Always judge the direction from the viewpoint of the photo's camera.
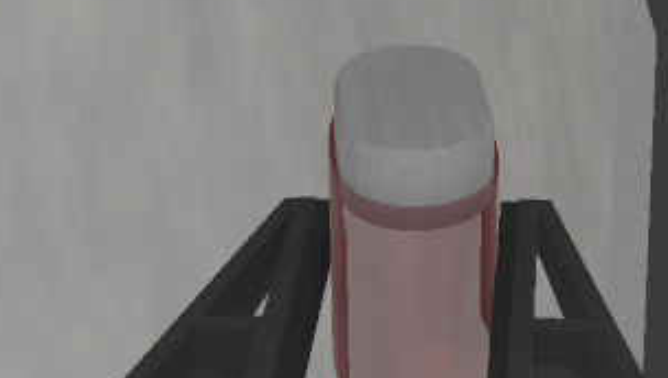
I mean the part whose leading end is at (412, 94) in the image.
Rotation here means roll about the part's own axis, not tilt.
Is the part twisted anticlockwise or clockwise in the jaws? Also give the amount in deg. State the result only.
Anticlockwise, 11°
